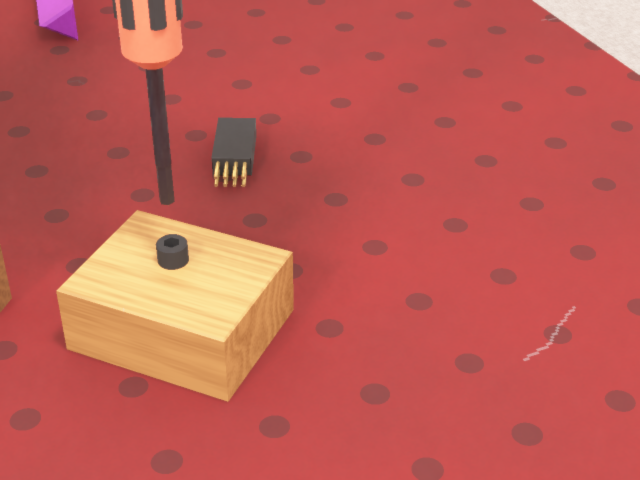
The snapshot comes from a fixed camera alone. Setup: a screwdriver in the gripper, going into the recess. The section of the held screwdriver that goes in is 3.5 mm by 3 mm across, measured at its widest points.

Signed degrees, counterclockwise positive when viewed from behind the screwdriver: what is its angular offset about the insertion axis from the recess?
+13
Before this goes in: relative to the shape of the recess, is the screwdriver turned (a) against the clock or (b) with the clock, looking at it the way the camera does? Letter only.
a
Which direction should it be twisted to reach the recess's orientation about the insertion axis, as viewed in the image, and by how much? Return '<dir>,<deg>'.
clockwise,13
